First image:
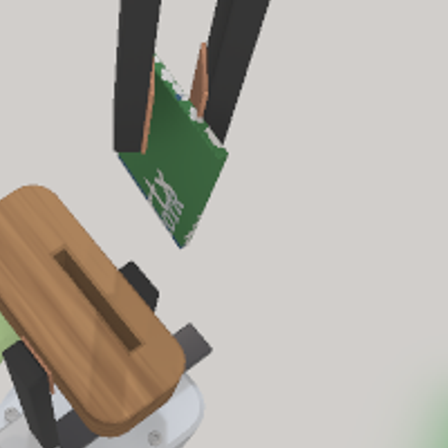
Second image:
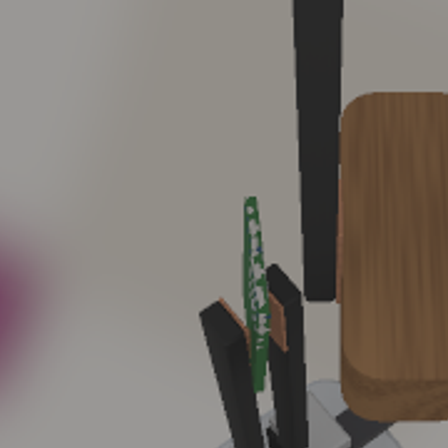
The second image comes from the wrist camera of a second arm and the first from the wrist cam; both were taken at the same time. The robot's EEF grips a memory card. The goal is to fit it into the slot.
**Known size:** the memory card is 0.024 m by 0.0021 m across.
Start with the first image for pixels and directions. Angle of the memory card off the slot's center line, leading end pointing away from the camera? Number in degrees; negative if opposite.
-4
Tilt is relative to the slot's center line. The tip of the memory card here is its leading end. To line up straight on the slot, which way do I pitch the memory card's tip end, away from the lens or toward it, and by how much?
Away from the lens, 4°
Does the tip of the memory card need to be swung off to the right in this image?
Yes.
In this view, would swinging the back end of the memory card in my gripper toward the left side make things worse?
No
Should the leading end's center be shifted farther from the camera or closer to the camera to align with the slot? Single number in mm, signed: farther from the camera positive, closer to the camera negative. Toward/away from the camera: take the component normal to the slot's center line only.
-21.7
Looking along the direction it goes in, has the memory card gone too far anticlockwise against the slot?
No
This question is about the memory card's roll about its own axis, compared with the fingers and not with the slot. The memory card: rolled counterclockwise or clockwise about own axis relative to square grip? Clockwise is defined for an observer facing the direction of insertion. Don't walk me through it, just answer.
counterclockwise
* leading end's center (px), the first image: [152, 200]
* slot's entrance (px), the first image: [96, 298]
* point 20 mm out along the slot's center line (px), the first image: [98, 257]
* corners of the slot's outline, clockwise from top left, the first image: [52, 255], [64, 247], [141, 342], [129, 351]
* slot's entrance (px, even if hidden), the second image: [382, 299]
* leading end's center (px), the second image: [257, 253]
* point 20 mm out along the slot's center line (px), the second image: [375, 353]
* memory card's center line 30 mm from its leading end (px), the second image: [253, 335]
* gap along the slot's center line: 1.0 mm
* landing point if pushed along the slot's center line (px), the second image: [257, 250]
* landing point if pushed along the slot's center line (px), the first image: [151, 202]
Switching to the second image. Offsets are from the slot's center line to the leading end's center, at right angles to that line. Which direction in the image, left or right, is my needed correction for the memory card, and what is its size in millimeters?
Right, 21.2 mm
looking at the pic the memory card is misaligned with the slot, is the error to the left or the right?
to the left
